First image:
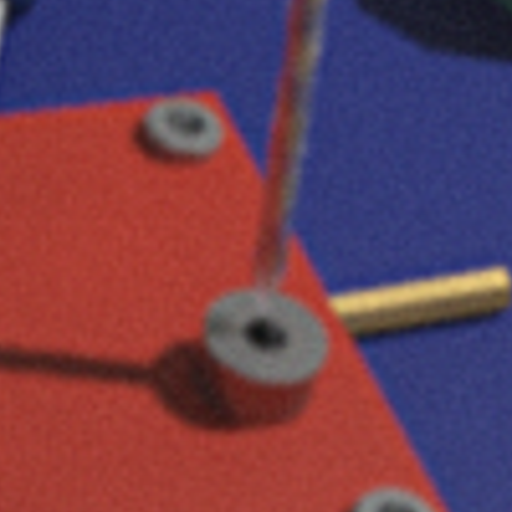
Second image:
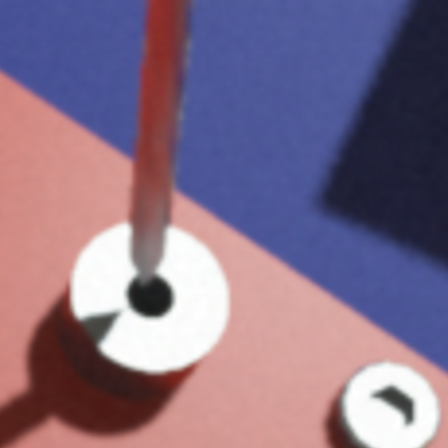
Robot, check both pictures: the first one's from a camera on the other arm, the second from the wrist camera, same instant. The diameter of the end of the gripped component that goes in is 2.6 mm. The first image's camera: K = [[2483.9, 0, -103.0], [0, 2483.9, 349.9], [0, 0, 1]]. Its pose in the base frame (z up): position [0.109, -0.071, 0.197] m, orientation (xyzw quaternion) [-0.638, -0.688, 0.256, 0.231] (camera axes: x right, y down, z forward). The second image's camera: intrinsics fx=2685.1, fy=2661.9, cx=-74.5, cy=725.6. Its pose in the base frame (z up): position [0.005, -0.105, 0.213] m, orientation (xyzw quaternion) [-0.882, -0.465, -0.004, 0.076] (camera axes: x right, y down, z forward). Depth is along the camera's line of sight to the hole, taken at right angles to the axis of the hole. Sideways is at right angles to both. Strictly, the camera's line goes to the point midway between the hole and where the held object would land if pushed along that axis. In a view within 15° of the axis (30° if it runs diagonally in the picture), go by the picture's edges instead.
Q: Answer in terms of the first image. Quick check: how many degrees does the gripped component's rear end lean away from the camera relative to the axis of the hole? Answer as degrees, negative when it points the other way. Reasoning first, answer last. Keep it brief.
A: If it were straight, the gripped component would be seen about 46° from end-on
It's seen about 55° from end-on
Its rear end leans 55 - 46 = 9° further from the camera, so its tip points nearer to the camera
So: 9
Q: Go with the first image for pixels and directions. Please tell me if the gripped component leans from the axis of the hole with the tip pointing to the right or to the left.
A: right
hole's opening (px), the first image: (265, 334)
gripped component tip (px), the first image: (262, 313)
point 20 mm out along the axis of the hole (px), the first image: (329, 149)
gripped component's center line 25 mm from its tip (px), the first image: (303, 34)
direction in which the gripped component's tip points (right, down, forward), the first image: [-0.03, 0.80, 0.60]
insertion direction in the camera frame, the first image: [-0.12, 0.67, 0.73]
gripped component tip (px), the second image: (143, 283)
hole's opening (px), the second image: (150, 295)
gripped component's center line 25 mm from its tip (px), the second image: (164, 65)
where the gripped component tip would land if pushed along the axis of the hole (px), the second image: (137, 294)
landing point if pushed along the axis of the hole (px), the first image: (257, 329)
